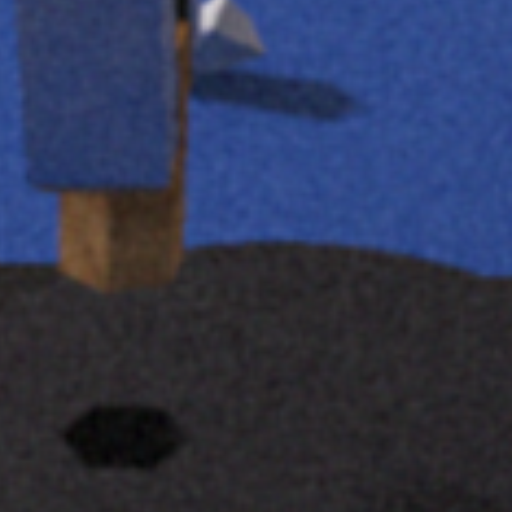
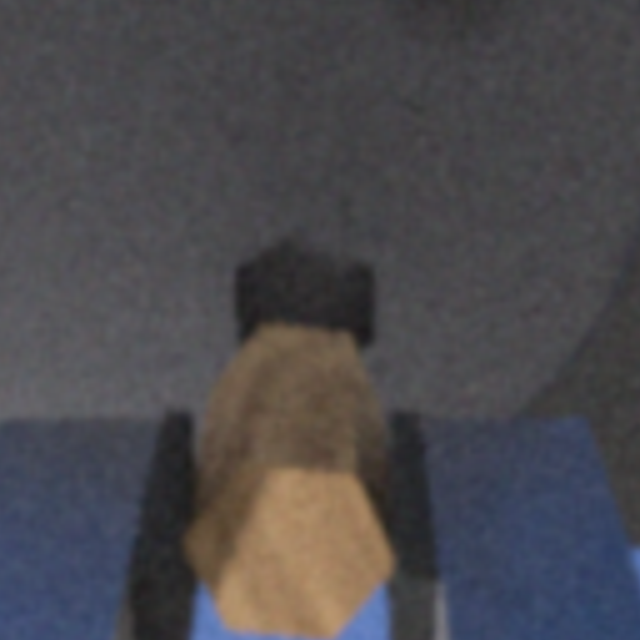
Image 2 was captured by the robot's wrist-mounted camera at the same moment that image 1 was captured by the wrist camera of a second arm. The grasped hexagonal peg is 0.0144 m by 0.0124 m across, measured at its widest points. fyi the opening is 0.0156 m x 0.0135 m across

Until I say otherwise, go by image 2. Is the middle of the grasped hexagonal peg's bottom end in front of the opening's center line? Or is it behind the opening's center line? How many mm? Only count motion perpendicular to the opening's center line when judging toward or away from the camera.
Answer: 0.0 mm
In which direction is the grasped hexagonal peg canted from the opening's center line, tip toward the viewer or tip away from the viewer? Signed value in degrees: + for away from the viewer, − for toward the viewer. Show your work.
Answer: If it were straight, the grasped hexagonal peg would be seen about 24° from end-on
It's seen about 22° from end-on
Its back end leans 24 - 22 = 2° toward the viewer, so its tip points away from the viewer
=> 2
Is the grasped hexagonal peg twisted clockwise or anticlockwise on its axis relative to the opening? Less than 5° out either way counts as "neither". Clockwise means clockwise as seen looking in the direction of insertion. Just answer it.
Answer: anticlockwise
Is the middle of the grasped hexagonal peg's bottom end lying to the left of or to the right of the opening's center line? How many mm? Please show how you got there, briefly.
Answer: Tip at (297, 399), opening at (305, 305)
Gap along the axis ≈ 22.1 mm
Pushed straight in, it lands at (301, 305)
Its miss has a component of 4.3 px to the left
Scale that way ≈ 10.36 px/mm
Offset = 4.3 / 10.36 = 0.4 mm
=> left, 0.4 mm
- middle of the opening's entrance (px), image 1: (125, 436)
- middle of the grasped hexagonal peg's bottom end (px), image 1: (121, 262)
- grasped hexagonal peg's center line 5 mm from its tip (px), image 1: (122, 221)
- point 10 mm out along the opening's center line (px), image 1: (123, 359)
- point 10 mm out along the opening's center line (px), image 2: (304, 344)
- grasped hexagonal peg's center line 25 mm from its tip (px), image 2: (290, 538)
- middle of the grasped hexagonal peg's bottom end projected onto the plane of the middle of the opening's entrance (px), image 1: (126, 434)
